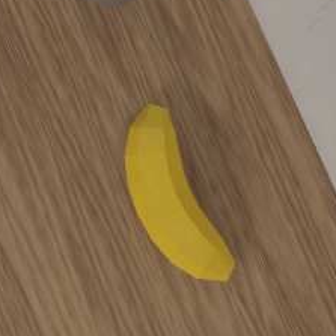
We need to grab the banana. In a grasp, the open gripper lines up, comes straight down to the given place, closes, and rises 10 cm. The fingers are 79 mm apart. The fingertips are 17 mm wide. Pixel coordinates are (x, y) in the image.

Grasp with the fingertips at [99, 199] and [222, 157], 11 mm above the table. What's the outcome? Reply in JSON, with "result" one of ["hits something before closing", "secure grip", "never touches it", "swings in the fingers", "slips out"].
{"result": "secure grip"}
